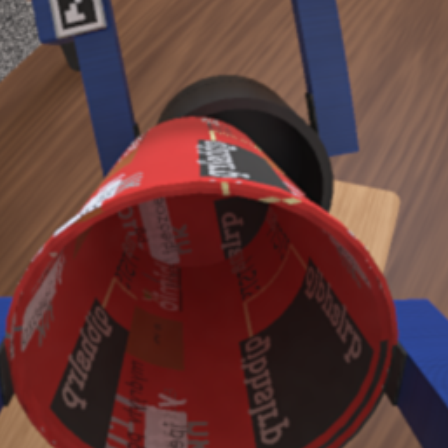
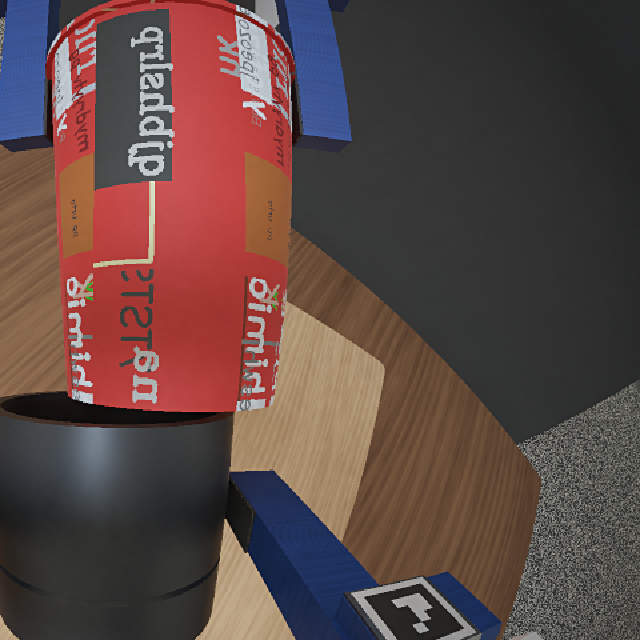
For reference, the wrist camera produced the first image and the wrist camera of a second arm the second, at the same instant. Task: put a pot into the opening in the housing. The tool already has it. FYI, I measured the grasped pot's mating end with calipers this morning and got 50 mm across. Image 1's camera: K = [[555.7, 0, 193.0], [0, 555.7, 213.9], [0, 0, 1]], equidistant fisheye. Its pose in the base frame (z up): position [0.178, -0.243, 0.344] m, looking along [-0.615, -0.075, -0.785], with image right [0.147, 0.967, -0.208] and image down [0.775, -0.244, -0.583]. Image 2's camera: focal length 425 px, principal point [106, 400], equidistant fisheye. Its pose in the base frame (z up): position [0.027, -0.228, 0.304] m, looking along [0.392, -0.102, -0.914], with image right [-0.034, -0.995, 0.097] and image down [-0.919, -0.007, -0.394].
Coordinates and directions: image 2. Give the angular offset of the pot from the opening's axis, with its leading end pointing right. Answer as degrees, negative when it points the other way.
0
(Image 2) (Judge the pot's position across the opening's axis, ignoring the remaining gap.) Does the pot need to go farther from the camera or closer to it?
Farther from the camera, by 1.1 mm.
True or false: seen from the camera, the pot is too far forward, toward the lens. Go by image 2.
True
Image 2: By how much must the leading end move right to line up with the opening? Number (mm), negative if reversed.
-14.9
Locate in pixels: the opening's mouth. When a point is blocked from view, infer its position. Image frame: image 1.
[240, 193]
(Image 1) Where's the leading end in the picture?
[193, 196]
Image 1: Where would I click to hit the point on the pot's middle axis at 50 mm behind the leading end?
[197, 270]
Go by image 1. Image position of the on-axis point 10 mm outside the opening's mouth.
[243, 204]
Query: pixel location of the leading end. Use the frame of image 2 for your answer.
[170, 395]
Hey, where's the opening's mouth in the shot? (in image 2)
[110, 403]
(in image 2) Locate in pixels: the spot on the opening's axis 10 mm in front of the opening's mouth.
[110, 363]
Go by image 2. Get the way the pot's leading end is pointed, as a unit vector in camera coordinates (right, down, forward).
[-0.02, 0.99, 0.13]
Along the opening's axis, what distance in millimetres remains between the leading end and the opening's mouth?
2.7 mm
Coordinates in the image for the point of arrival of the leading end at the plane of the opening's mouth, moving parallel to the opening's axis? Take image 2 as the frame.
[170, 406]
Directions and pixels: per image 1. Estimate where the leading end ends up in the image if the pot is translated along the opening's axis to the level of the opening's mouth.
[192, 193]
